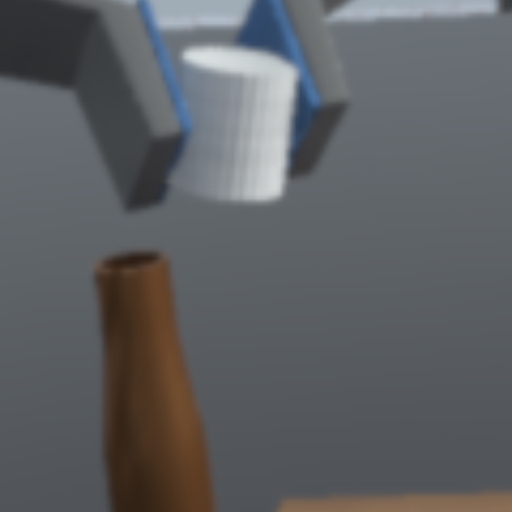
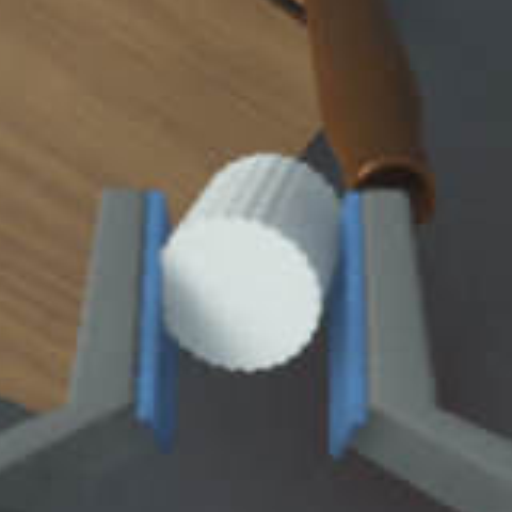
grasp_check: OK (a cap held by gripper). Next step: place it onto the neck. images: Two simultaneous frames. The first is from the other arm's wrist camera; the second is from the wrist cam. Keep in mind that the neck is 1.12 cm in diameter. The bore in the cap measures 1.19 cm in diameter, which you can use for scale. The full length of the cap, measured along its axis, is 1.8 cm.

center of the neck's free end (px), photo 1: [130, 260]
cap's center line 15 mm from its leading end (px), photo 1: [236, 84]
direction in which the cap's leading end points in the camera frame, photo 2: [0.21, -0.45, 0.87]
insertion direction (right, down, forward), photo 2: [0.00, -0.56, 0.83]

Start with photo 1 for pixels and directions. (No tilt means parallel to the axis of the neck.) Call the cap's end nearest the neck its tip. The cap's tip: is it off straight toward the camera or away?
Away, by 3°.
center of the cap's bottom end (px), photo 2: [271, 223]
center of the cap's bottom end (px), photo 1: [224, 184]
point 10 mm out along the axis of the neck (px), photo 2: [404, 241]

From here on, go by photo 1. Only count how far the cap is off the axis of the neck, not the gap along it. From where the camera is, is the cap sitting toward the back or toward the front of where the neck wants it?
back

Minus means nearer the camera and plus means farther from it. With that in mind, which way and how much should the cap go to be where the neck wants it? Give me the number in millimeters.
-3.3 mm

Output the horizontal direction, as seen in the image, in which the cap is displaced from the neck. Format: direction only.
right

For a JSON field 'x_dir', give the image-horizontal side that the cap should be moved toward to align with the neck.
left
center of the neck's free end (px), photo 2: [393, 199]
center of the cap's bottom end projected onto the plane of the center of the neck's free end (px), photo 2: [271, 188]
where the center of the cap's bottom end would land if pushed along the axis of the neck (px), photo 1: [231, 241]

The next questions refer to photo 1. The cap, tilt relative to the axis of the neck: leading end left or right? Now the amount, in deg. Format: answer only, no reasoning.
left, 13 degrees
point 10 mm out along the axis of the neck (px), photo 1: [122, 193]
